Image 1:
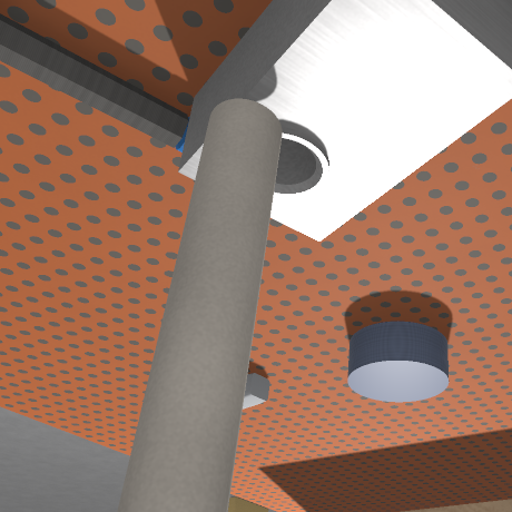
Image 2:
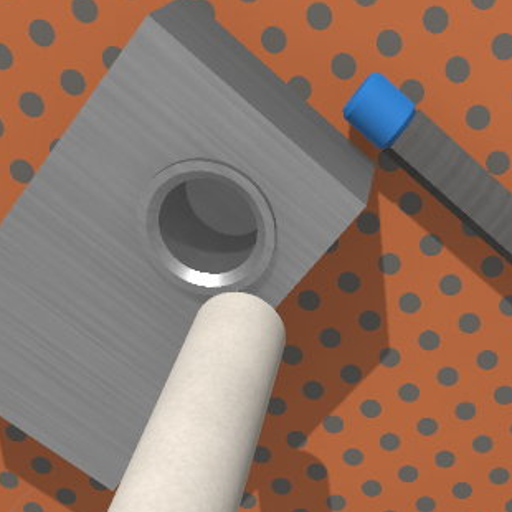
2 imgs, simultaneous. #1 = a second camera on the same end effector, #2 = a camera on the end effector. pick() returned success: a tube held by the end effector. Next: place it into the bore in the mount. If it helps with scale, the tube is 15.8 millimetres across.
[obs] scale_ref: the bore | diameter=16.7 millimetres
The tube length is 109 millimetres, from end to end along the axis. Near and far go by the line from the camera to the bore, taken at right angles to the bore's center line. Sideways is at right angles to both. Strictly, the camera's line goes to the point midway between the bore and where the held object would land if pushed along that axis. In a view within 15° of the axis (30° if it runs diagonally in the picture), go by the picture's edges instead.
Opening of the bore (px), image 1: (281, 167)
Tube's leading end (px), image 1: (246, 128)
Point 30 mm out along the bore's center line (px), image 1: (269, 268)
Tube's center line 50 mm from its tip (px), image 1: (211, 314)
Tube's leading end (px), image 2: (240, 333)
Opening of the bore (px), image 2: (206, 230)
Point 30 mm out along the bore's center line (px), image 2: (163, 297)
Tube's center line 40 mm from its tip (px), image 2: (191, 467)
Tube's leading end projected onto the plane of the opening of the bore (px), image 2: (244, 323)
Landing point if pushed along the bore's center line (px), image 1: (248, 114)

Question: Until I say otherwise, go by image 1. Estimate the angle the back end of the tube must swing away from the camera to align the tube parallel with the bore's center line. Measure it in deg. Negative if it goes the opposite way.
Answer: +4

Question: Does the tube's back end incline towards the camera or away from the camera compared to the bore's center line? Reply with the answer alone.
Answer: Towards

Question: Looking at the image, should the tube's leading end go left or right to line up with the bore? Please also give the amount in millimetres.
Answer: Right, 9 mm

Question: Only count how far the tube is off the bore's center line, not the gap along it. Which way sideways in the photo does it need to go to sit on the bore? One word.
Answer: right

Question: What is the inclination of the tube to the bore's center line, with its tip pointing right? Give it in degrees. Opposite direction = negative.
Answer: +1

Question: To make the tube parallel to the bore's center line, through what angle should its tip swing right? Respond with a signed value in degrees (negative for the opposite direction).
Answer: -1

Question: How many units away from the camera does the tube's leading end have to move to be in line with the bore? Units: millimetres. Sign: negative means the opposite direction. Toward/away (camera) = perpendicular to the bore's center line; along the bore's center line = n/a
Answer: +15

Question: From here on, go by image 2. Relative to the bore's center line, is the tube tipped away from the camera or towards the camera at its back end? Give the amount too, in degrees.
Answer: Away, 4 deg

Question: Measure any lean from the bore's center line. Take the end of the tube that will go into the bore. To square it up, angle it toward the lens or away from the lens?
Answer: Away from the lens
